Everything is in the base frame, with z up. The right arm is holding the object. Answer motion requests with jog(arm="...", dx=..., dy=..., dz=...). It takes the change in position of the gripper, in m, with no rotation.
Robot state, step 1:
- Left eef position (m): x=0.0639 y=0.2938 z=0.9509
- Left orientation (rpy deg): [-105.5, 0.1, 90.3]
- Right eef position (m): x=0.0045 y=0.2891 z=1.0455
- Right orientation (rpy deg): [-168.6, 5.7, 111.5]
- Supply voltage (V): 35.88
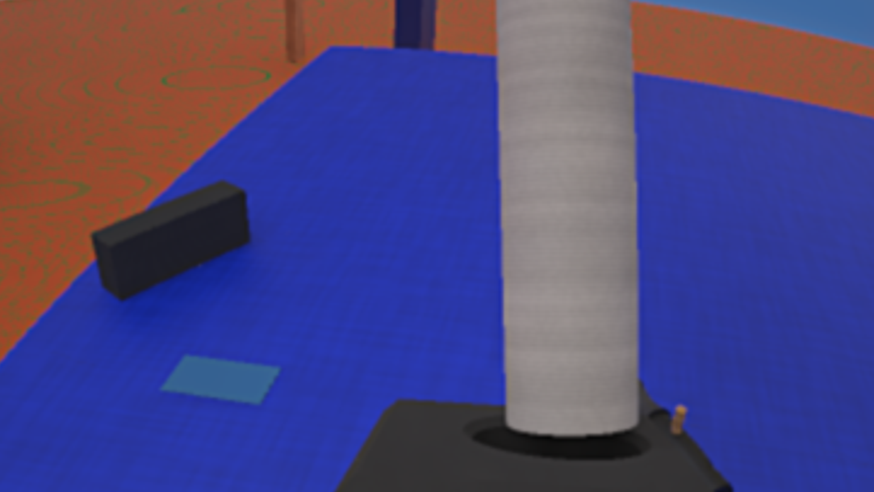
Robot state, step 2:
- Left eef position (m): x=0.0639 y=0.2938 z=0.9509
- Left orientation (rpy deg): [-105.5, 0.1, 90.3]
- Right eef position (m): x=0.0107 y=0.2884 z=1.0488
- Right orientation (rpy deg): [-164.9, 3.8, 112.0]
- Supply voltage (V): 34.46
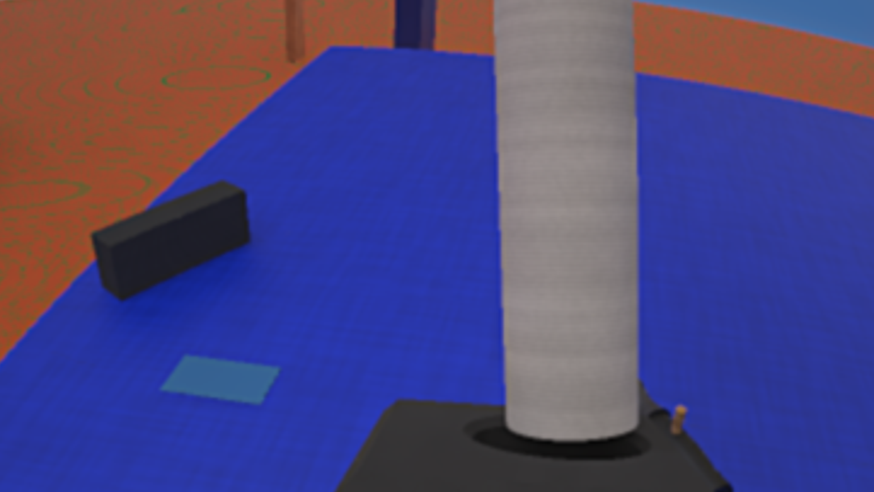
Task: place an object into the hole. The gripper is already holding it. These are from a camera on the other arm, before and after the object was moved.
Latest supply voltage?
34.46 V
